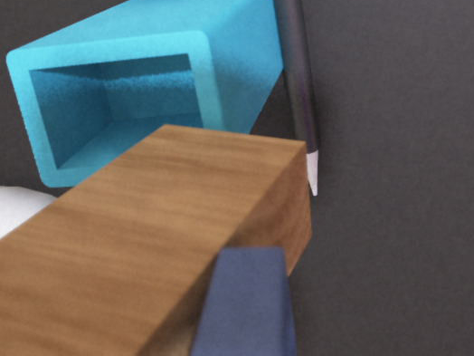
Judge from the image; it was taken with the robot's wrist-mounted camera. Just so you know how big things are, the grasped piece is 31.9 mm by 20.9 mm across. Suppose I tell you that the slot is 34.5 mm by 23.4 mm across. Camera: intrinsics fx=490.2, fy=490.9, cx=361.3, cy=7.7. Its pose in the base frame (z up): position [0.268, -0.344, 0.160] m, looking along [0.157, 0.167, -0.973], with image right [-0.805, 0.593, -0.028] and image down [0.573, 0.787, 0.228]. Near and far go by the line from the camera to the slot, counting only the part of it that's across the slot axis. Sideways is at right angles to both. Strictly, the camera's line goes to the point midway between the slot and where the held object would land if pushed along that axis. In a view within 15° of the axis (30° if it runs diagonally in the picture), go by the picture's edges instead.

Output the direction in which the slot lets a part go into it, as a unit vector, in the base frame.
[0.00, 0.00, -1.00]
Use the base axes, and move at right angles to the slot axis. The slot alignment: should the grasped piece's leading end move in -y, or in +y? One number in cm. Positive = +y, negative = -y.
-2.5
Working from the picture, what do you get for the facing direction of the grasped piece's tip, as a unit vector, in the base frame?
[-0.22, 0.14, -0.97]
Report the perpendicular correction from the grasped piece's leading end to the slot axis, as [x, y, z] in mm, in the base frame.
[14.2, -24.8, 0.0]
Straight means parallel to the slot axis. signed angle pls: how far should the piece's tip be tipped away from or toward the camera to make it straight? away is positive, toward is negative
+10°
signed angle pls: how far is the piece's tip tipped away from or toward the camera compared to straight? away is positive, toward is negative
-10°
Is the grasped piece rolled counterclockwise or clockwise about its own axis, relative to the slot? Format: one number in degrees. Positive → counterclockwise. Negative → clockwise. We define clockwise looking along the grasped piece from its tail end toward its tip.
-5
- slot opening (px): [120, 113]
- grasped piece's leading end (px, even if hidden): [238, 177]
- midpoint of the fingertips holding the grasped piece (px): [95, 307]
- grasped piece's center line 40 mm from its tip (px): [80, 346]
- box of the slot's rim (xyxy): [28, 52, 209, 170]
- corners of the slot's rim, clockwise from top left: [28, 70], [188, 52], [209, 155], [56, 170]
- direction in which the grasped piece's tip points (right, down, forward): [0.28, -0.23, 0.93]
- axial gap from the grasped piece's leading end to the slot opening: 0.5 cm
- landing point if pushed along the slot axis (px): [244, 163]
